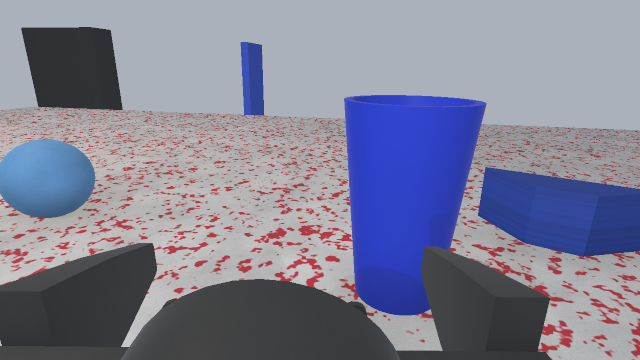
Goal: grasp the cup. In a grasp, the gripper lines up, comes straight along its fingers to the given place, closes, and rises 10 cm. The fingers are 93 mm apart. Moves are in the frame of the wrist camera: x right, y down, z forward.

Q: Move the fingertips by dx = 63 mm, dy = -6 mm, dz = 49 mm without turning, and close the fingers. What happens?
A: It's held firmly, and lifts cleanly.
